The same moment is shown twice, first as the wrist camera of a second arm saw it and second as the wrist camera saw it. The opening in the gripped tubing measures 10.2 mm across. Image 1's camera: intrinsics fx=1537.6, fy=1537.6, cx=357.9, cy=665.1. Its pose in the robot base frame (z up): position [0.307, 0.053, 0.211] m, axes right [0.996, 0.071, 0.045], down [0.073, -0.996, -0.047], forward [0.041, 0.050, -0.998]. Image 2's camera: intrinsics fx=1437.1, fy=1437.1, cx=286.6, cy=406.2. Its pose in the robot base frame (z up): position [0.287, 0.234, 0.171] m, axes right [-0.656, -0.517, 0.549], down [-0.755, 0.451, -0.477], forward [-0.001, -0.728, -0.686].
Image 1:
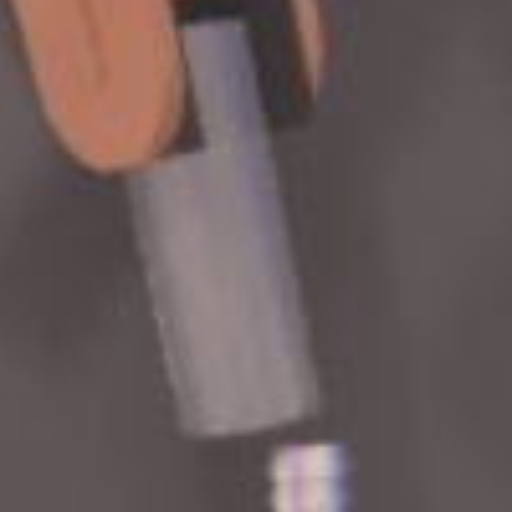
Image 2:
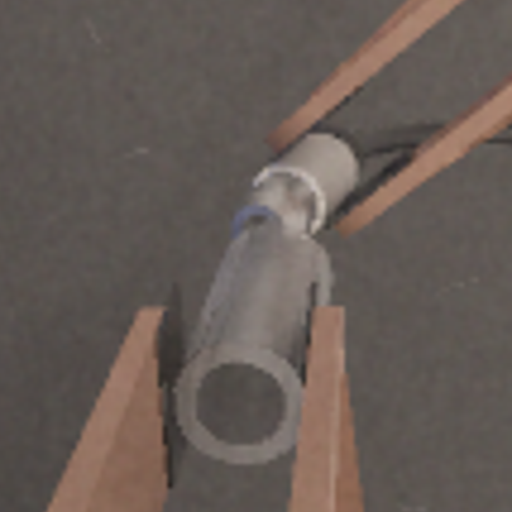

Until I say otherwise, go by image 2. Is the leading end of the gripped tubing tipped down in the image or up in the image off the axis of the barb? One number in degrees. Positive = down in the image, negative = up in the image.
-2
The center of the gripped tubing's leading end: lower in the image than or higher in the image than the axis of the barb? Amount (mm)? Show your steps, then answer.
Leading end at (276, 275), barb at (258, 231)
Gap along the axis ≈ 2.6 mm
Pushed straight on, it lands at (282, 269)
Its miss has a component of 35.3 px down in the image
Scale that way ≈ 7.08 px/mm
Offset = 35.3 / 7.08 = 5.0 mm
=> lower, 5.0 mm
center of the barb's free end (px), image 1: (308, 444)
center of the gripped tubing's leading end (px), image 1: (252, 421)
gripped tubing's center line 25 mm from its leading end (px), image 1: (201, 181)
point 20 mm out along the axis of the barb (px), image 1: (299, 250)
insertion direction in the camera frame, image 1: [0.04, 0.98, 0.21]
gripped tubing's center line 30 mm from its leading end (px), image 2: (249, 369)
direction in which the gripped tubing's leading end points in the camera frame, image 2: [0.10, -0.44, 0.89]
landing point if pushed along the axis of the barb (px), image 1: (254, 445)
